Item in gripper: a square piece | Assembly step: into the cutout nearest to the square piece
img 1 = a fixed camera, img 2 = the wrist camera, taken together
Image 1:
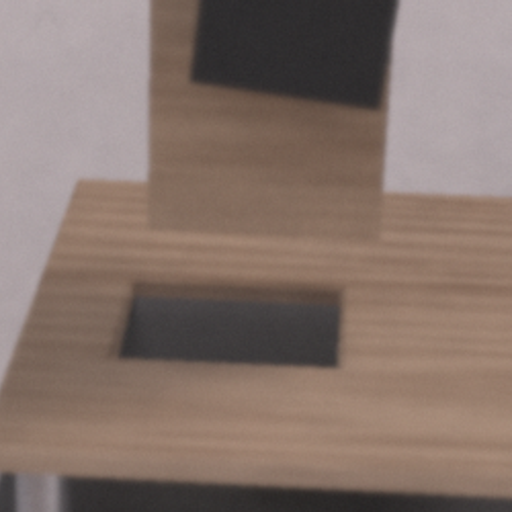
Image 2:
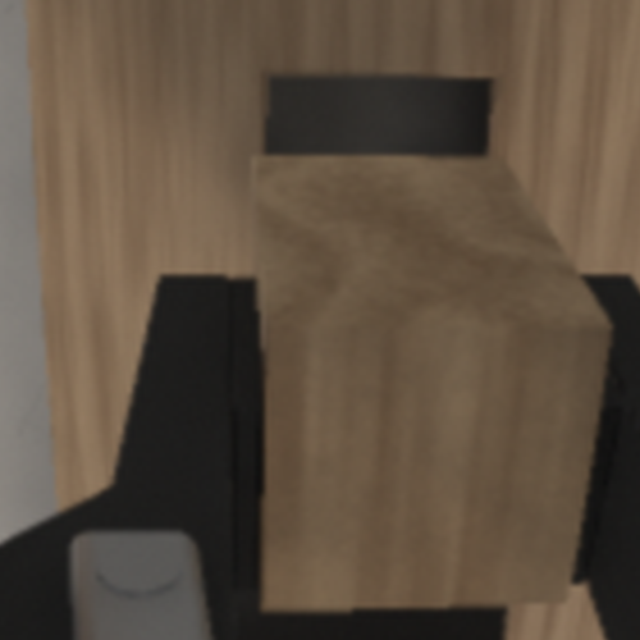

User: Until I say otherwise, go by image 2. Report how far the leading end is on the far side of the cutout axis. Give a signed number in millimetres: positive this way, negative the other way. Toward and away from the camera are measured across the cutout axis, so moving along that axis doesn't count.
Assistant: 2.5
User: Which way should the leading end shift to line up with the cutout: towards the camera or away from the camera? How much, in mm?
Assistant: 2.5 mm towards
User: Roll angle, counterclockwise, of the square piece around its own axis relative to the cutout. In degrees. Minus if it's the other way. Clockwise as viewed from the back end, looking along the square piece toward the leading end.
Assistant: 0
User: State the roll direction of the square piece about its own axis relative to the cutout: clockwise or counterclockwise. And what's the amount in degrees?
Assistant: 0 deg
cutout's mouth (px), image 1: (231, 319)
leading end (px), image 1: (268, 197)
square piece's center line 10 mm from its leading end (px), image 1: (272, 100)
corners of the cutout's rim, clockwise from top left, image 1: (134, 276), (341, 286), (339, 367), (112, 356)
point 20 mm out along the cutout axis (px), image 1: (237, 133)
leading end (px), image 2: (373, 272)
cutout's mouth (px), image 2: (378, 187)
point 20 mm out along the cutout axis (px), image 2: (405, 263)
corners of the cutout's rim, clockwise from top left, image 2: (266, 76), (497, 79), (481, 290), (264, 291)
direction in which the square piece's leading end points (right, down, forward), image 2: [-0.01, -0.43, 0.90]
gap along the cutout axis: 14.1 mm
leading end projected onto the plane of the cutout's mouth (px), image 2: (358, 218)
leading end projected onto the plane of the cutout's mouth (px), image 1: (263, 328)
